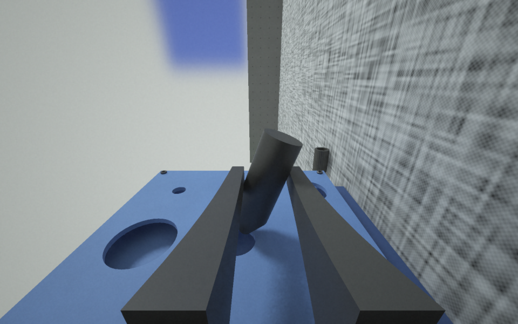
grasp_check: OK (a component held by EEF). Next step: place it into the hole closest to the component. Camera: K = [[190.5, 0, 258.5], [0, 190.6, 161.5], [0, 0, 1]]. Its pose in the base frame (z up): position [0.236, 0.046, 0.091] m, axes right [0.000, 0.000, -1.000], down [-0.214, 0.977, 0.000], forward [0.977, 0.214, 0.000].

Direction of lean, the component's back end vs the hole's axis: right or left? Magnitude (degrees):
20 degrees right
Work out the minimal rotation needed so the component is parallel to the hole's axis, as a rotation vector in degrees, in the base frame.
[-19, 4, -1]
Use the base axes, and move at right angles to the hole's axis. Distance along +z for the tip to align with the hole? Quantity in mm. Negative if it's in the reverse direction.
4.3
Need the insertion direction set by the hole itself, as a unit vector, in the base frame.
[0.19, 0.98, 0.00]
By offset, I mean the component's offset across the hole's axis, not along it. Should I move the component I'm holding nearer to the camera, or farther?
I should move it nearer.
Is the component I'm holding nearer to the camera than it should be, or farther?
It's farther than it should be.
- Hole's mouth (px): [236, 240]
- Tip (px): [244, 229]
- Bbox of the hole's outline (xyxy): [217, 226, 255, 256]
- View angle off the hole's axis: 45 degrees
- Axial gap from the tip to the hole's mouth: 2.5 mm
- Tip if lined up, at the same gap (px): [236, 236]
